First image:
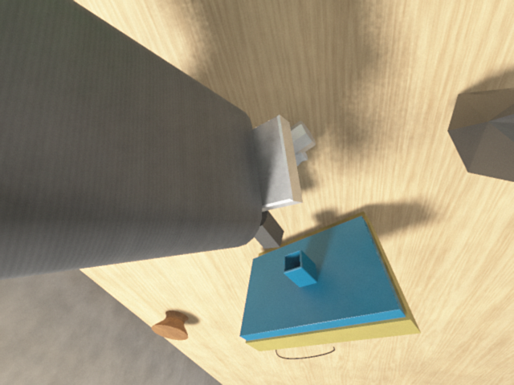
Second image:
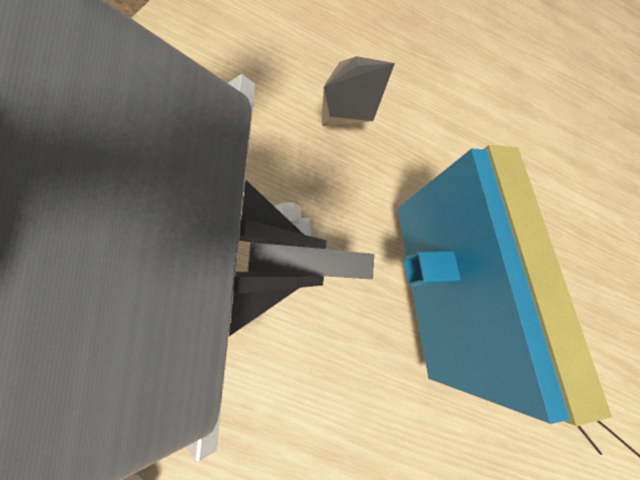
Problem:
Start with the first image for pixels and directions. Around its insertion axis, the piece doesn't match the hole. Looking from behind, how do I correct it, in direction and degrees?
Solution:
Counter-clockwise by 13°
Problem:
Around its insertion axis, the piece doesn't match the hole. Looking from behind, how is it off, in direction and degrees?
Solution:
Clockwise by 13°
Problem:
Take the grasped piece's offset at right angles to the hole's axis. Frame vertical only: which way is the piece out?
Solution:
Toward the top
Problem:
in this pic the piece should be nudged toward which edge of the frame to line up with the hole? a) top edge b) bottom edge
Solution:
b
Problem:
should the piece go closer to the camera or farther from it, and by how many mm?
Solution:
farther from the camera, 1.9 mm
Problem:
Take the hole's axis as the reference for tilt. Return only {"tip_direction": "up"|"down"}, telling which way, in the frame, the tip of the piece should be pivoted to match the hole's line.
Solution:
{"tip_direction": "up"}
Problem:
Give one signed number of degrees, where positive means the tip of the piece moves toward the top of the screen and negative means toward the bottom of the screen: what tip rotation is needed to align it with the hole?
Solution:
5
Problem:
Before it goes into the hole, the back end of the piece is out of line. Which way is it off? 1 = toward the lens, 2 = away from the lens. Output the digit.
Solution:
1
